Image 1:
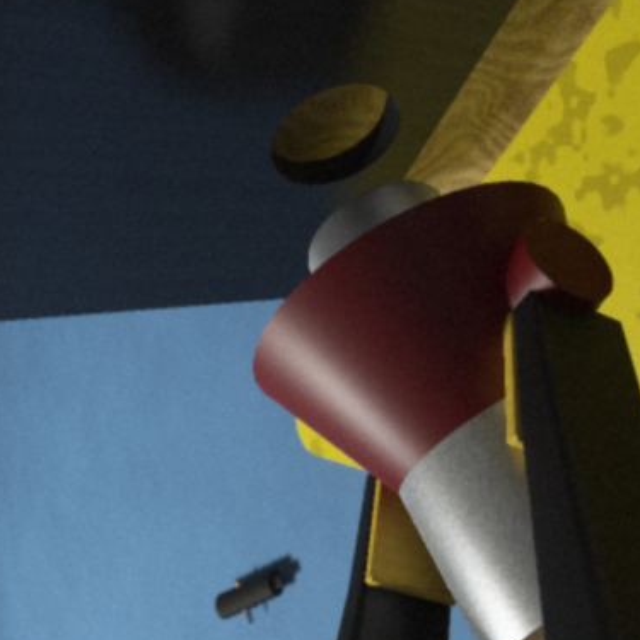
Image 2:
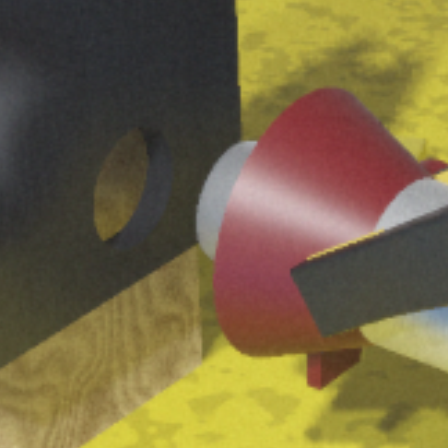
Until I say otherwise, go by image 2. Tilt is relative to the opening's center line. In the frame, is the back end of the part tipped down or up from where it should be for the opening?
down
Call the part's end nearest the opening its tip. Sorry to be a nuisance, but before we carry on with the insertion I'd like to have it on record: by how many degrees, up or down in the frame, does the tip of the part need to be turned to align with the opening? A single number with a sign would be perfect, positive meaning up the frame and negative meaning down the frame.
-3°
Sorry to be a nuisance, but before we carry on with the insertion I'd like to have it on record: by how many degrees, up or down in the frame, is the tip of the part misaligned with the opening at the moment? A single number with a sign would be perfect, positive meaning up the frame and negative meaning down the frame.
+3°
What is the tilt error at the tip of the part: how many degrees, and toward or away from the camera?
3° toward the camera
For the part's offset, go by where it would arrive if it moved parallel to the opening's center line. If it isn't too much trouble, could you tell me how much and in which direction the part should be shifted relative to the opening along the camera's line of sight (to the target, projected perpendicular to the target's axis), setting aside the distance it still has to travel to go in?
1 mm away from the camera
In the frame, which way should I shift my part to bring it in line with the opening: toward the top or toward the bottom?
bottom
